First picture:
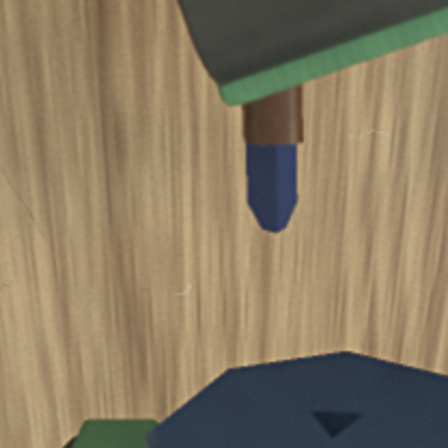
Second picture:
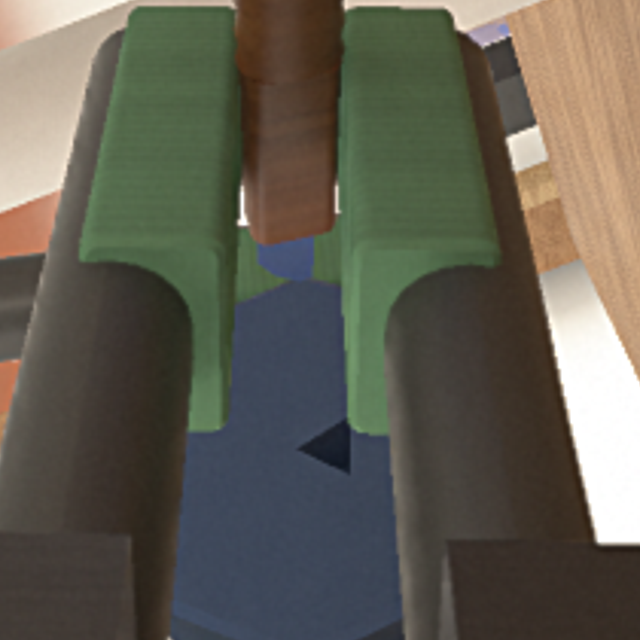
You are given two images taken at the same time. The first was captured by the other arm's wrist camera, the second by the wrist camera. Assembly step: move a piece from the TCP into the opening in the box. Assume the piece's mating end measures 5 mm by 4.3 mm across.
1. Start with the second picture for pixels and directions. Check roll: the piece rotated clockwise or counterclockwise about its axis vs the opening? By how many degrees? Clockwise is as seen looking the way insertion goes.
counterclockwise, 15 degrees
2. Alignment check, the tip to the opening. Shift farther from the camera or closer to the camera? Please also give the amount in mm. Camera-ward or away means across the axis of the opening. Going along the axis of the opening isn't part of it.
closer, 6 mm
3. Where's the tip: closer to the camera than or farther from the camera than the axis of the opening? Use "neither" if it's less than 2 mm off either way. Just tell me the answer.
farther
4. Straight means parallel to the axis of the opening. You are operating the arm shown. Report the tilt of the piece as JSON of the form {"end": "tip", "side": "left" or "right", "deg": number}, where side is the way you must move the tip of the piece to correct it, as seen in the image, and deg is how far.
{"end": "tip", "side": "right", "deg": 9}
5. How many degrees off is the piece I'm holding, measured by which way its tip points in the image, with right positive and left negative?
-9°
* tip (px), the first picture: (274, 230)
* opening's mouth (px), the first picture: (335, 420)
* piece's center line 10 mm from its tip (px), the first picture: (272, 125)
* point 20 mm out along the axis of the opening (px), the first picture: (334, 248)
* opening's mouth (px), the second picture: (332, 446)
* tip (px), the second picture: (289, 272)
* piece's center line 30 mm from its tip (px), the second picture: (290, 49)
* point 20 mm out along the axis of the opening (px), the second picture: (299, 340)
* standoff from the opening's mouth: 22 mm
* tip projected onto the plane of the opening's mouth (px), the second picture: (325, 392)
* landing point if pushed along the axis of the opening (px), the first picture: (281, 420)
